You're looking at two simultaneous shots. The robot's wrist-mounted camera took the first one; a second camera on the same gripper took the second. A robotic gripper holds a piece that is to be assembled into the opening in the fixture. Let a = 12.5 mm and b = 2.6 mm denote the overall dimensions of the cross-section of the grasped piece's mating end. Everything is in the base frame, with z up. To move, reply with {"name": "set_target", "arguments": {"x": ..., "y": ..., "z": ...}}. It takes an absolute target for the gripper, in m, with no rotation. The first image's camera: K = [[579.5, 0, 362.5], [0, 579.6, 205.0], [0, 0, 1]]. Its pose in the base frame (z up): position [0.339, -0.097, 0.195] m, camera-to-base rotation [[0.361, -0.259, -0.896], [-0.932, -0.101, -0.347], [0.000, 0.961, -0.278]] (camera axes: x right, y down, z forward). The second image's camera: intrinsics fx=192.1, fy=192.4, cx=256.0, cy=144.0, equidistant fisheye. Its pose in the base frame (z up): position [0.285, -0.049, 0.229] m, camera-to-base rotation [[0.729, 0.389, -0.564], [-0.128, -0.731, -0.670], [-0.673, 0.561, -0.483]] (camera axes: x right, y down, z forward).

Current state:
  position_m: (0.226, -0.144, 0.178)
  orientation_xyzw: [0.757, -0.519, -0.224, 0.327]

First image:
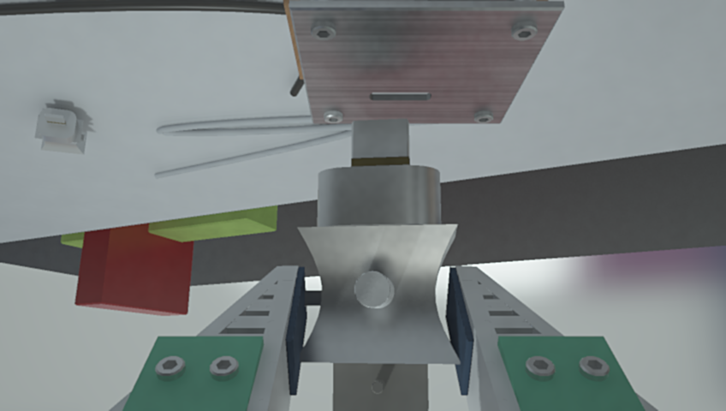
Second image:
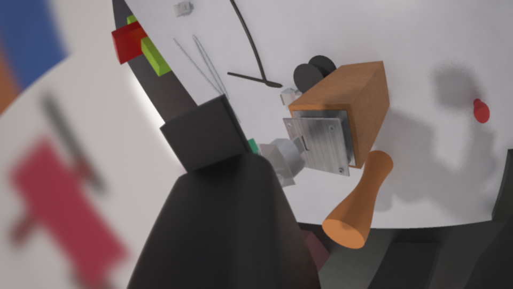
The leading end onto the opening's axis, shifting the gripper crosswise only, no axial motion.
{"name": "set_target", "arguments": {"x": 0.226, "y": -0.149, "z": 0.178}}
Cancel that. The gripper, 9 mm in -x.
{"name": "set_target", "arguments": {"x": 0.217, "y": -0.144, "z": 0.178}}
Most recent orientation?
[0.757, -0.519, -0.224, 0.327]
